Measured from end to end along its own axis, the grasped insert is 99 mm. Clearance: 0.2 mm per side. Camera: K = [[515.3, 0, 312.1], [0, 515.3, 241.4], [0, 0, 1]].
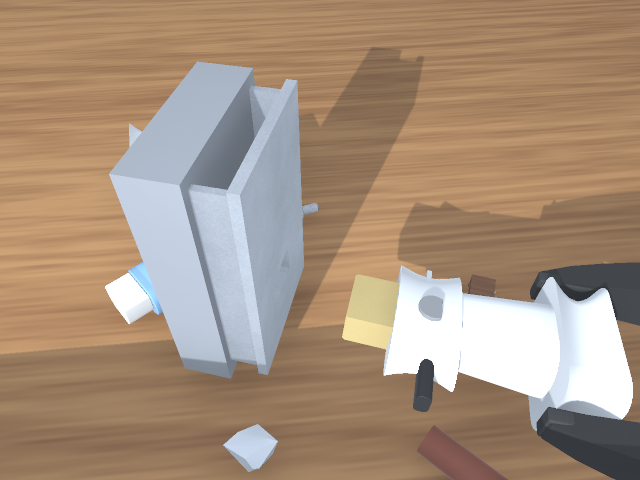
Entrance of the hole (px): [281, 277]
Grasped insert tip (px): [349, 305]
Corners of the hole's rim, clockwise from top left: [287, 247], [289, 267], [274, 308], [272, 288]
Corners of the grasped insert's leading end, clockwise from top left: [355, 275], [351, 296], [342, 337], [346, 316]
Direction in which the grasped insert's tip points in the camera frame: [-0.97, -0.21, 0.12]
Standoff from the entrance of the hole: 33.4 mm

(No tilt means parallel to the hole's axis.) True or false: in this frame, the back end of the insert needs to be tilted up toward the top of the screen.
True

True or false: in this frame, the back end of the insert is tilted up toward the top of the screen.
False

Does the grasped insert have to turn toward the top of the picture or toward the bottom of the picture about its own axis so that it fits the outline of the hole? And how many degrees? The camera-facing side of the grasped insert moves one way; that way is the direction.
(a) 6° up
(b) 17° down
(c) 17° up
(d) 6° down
d

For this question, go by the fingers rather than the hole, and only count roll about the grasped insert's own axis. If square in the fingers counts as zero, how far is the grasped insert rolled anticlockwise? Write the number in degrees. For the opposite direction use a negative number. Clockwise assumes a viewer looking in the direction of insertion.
-6

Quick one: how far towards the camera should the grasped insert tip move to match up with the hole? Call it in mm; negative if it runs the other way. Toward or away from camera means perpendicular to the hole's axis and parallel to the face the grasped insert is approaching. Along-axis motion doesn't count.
-13.4

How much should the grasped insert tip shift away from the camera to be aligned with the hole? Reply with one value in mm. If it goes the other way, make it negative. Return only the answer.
+13.4

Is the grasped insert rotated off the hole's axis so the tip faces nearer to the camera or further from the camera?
Nearer

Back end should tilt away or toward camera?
toward
